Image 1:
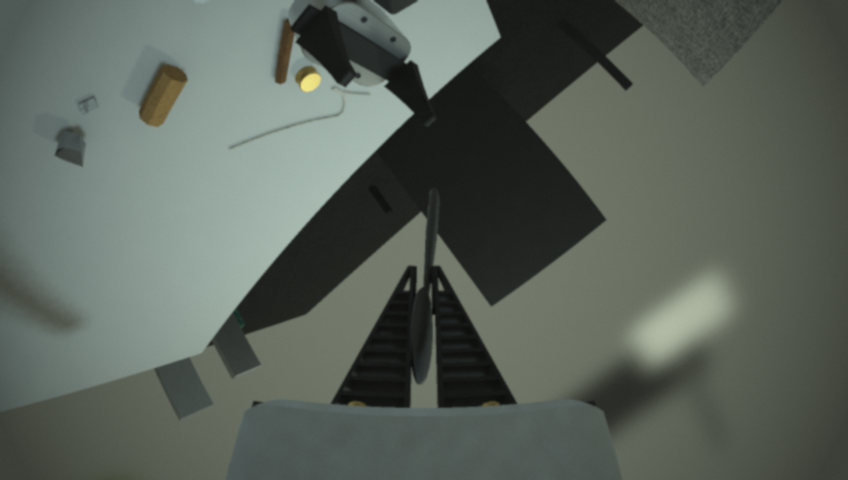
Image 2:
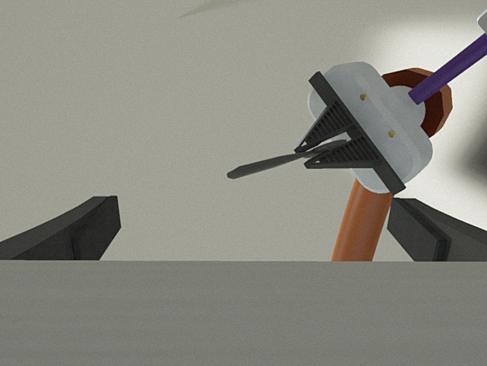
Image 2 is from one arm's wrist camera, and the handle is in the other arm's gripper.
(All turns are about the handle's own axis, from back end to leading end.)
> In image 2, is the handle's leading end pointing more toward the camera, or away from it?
Toward
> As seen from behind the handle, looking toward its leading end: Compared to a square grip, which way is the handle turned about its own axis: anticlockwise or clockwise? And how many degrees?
Anticlockwise, 11.9°
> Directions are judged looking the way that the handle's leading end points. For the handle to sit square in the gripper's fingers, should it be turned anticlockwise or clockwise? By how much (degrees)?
Clockwise, 11.9°
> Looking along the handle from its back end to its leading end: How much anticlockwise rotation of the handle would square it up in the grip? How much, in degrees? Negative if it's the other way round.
-11.9
